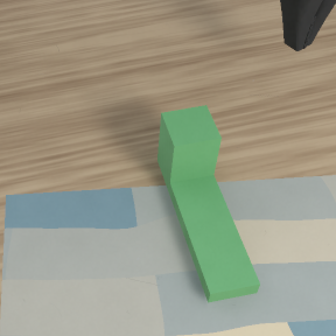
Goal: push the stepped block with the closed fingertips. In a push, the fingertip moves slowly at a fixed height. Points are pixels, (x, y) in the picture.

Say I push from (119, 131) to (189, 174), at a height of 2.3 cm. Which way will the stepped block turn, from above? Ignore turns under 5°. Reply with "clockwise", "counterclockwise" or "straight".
clockwise
